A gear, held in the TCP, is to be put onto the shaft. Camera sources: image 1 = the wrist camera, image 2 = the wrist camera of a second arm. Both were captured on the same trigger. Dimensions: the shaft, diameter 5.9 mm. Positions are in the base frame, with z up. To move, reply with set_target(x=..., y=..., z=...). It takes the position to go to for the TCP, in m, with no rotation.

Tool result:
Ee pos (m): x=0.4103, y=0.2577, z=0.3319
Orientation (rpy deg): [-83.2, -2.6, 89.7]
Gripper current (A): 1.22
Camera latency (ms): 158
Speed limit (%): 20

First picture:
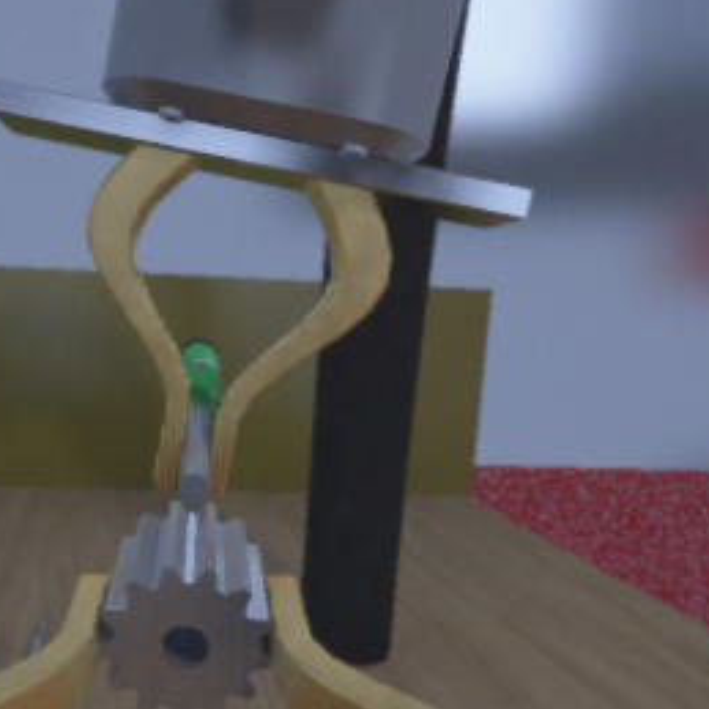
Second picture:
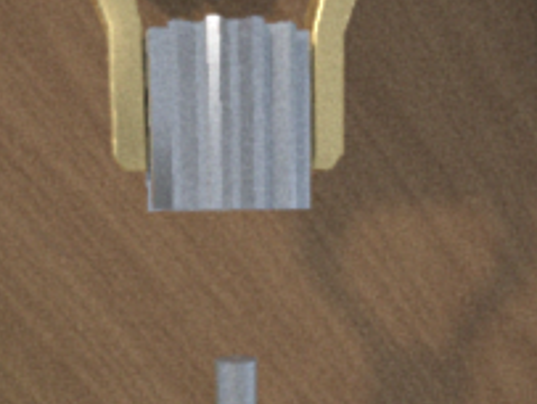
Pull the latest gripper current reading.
1.22 A
